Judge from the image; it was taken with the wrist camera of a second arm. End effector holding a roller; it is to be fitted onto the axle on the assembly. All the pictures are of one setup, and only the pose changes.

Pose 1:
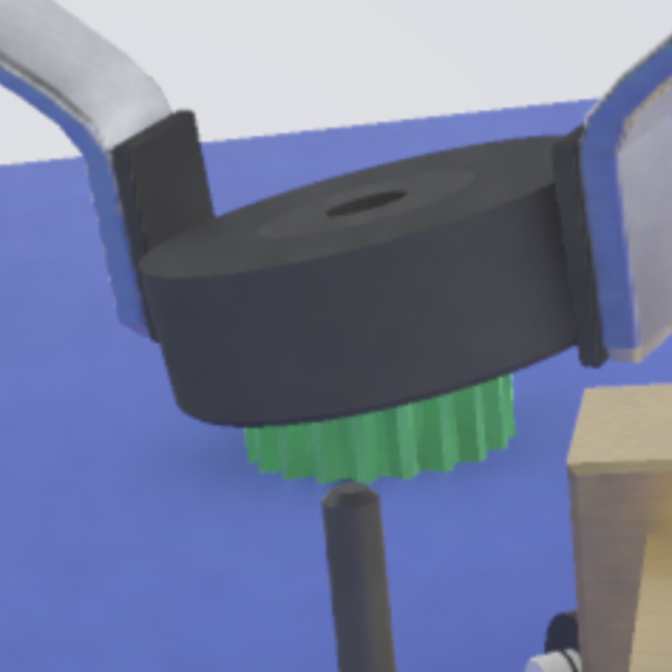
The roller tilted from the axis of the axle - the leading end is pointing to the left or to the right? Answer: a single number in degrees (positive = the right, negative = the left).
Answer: 8.6

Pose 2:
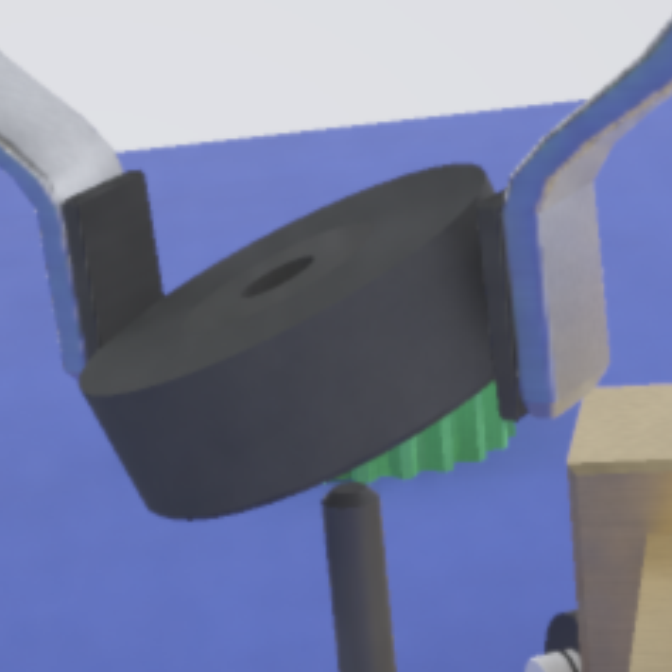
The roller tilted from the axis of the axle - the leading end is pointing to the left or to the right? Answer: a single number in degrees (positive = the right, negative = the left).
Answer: 21.3

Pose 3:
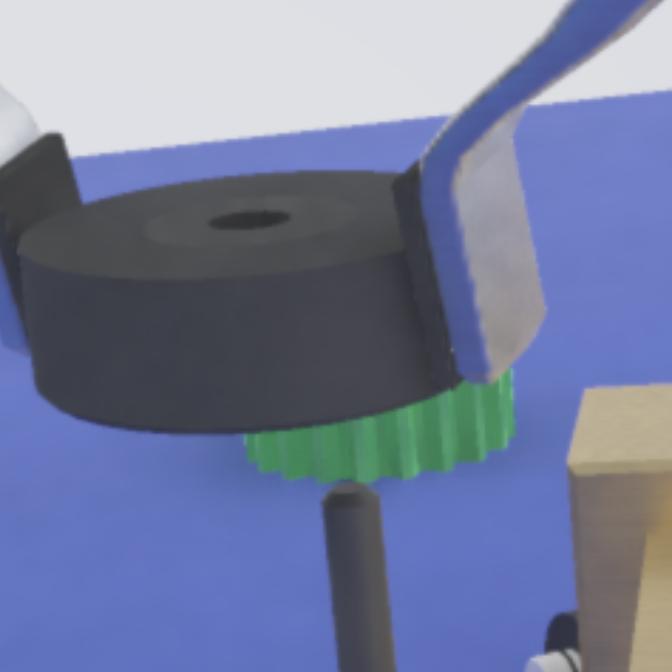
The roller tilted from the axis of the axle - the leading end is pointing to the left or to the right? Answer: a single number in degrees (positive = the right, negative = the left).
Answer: -1.6

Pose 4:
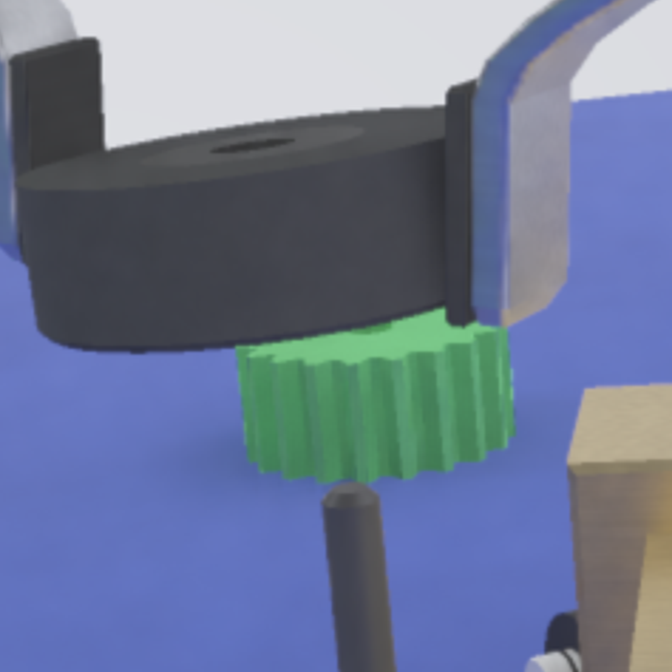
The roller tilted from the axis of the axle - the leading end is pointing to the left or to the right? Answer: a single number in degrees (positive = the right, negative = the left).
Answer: 1.3

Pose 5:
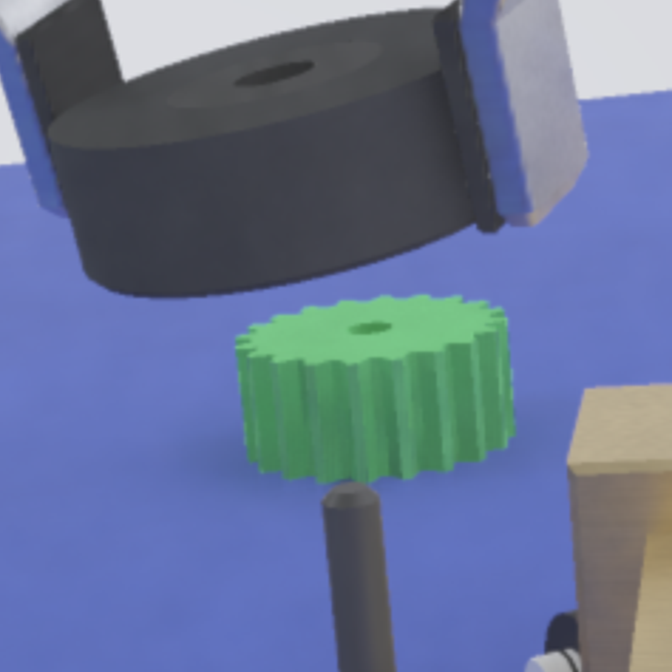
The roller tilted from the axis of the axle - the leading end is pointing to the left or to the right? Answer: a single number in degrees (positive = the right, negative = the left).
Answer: 6.9
